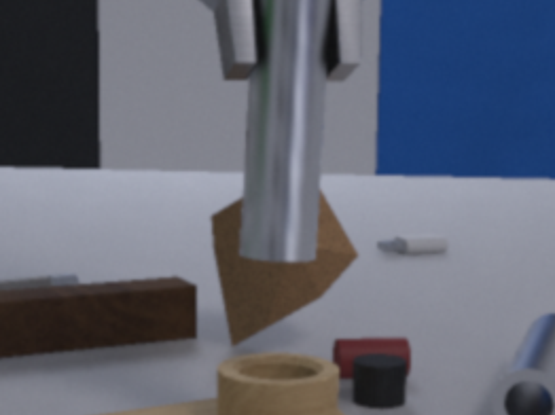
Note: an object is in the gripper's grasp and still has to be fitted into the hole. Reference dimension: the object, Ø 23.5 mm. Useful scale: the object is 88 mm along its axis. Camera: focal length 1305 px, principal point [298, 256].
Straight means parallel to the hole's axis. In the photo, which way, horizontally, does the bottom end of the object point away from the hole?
Left
